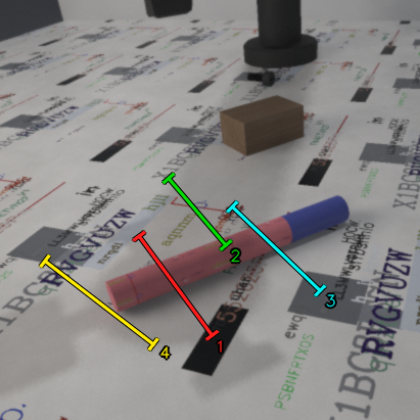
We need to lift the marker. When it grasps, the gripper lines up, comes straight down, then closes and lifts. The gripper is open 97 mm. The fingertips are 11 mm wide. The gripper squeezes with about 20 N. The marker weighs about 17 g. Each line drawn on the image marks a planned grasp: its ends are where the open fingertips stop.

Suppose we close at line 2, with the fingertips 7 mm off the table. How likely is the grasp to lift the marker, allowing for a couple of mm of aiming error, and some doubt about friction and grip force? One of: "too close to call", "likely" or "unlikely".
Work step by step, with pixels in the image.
Open fingertips: [168, 178] and [225, 245]
Way in: a finger hits the marker at [236, 234].
Answer: unlikely
